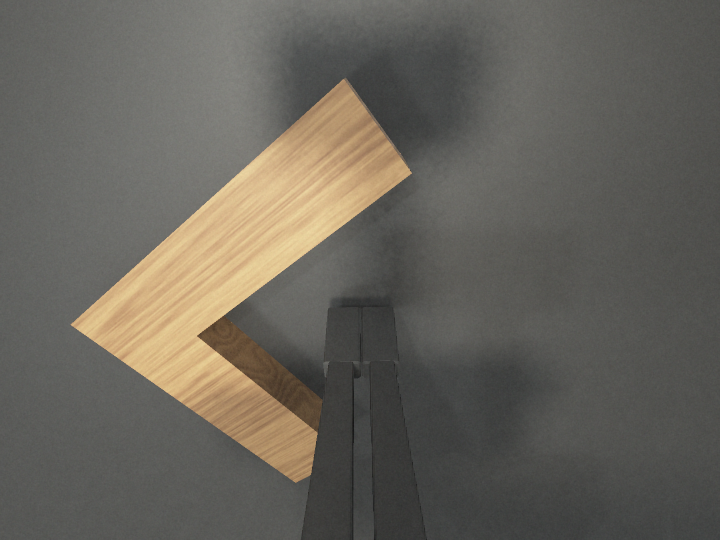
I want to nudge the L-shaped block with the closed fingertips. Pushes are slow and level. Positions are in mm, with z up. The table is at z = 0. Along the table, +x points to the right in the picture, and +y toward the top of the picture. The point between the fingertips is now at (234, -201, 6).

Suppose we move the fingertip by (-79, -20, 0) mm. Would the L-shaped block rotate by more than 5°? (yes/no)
yes
